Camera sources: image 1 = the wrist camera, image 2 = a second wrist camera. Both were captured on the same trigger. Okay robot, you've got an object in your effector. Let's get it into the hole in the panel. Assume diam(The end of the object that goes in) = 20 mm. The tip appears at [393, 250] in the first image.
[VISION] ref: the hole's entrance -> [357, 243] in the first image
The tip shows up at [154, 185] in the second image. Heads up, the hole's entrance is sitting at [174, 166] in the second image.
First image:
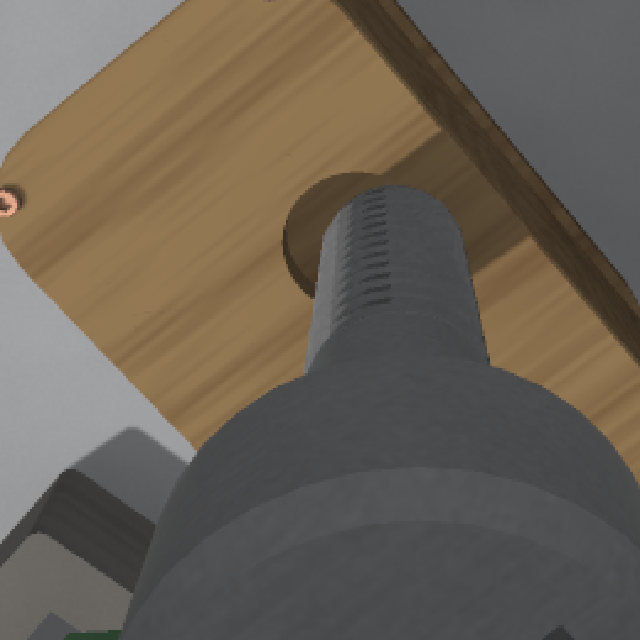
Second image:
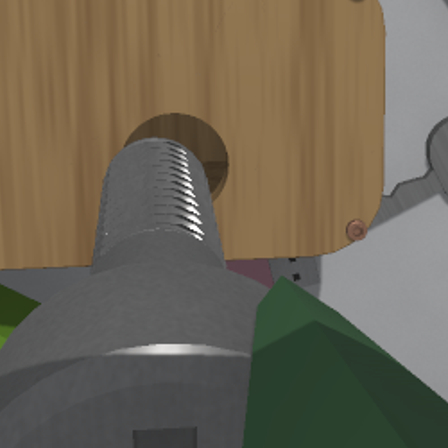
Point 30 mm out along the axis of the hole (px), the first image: [345, 352]
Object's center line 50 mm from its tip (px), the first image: [401, 458]
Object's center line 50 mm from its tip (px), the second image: [160, 336]
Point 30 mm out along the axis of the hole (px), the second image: [180, 229]
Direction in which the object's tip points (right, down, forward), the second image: [-0.05, -0.18, 0.98]
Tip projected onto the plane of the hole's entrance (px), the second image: [154, 184]
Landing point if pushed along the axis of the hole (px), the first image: [393, 249]
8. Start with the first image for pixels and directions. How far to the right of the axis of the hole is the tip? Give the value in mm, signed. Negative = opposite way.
5.0
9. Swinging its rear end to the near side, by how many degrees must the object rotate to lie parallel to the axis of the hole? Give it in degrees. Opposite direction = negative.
-2
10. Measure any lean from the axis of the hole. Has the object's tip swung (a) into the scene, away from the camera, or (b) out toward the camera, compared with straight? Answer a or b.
a
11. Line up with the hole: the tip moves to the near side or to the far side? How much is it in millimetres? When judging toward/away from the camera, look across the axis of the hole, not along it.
Near side, 0.5 mm
